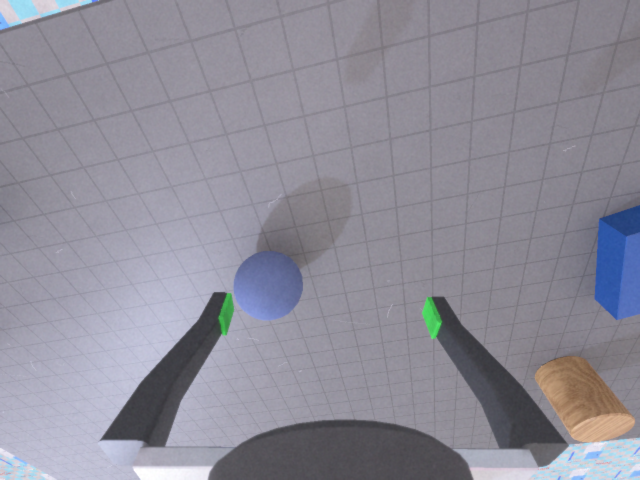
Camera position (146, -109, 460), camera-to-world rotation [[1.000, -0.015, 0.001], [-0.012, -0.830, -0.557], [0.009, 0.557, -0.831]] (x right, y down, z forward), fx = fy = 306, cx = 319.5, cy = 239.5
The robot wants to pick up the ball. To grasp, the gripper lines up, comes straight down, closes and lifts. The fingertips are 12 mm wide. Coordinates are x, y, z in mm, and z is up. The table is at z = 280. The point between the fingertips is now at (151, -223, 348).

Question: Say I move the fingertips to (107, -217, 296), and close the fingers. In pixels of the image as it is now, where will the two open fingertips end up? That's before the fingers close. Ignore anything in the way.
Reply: (181, 235) and (334, 239)

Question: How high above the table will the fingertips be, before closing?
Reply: 16 mm

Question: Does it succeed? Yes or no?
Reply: No

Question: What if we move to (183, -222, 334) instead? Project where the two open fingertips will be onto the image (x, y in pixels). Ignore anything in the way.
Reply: (297, 278) and (475, 282)

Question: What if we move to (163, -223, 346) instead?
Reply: (258, 296) and (446, 300)

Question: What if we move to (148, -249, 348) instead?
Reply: (236, 334) and (411, 337)

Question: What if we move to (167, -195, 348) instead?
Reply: (257, 257) and (468, 261)
